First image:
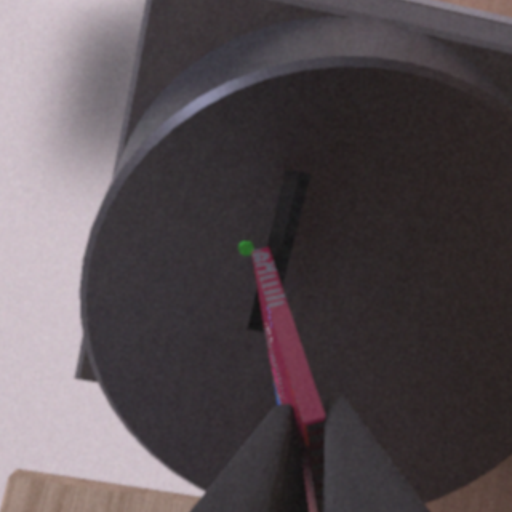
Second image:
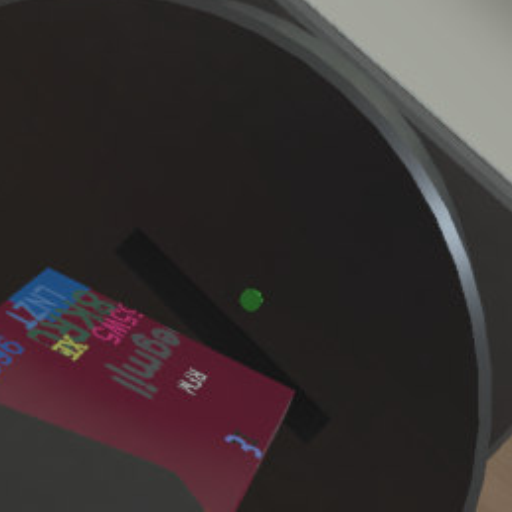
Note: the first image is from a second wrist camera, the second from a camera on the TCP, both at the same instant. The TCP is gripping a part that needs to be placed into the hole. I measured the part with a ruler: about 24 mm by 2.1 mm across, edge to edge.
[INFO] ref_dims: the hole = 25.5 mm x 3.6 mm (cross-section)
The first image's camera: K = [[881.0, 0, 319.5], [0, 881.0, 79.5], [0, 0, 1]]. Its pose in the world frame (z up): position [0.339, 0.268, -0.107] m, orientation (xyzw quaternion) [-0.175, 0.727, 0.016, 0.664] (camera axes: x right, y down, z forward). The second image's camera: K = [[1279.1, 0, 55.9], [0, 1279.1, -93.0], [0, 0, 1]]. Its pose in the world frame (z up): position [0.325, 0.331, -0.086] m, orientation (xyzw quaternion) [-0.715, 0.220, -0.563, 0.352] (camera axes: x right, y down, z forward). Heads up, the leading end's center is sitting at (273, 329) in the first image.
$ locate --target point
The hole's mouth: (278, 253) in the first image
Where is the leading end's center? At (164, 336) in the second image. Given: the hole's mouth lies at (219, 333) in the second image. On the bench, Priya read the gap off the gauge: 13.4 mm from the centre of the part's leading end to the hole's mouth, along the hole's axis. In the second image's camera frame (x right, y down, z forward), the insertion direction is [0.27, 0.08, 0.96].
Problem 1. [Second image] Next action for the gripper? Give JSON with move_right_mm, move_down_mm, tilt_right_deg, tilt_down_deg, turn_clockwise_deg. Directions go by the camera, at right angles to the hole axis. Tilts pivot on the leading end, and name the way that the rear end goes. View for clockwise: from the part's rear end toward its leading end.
{"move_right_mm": 2.9, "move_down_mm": 2.6, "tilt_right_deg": 7, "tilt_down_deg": -7, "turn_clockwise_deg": 21}
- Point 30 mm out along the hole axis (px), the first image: (281, 381)
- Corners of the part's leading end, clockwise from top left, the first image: (251, 250), (268, 246), (293, 402), (278, 406)
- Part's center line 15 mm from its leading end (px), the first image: (295, 405)
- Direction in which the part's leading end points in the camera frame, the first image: [-0.22, -0.31, 0.93]
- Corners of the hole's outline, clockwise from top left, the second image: (137, 226), (332, 419), (306, 445), (113, 251)
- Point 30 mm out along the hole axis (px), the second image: (161, 427)
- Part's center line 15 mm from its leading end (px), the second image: (106, 404)
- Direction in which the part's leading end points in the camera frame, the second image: [0.38, -0.04, 0.93]
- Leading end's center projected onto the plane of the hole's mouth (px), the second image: (189, 304)
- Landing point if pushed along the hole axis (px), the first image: (272, 278)

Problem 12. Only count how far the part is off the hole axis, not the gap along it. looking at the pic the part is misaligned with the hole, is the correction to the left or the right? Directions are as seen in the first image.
to the right

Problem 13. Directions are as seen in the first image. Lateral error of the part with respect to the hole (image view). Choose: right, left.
Left
